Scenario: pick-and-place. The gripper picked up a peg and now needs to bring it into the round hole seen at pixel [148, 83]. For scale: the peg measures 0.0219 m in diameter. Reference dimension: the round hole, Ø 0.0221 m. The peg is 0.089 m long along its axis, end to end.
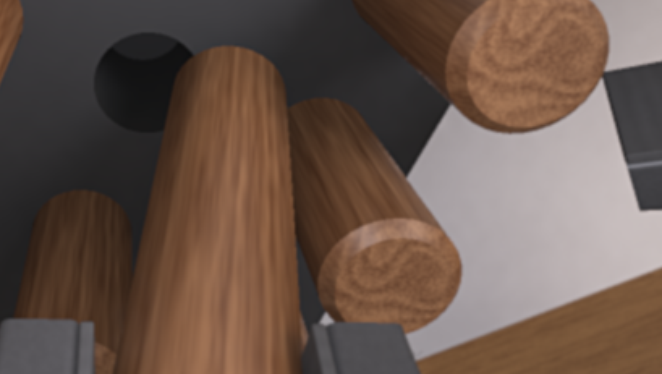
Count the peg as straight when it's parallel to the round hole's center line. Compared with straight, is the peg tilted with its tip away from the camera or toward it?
It's tilted with its tip toward the camera.
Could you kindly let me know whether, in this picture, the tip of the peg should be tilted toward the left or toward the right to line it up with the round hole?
The tip should be tilted toward the left.
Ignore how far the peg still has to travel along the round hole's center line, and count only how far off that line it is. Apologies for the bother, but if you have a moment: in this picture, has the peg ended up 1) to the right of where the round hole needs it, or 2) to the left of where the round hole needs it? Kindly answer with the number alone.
1
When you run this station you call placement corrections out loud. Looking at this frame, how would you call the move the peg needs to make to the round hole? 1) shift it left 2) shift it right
1
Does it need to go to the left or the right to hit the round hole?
left
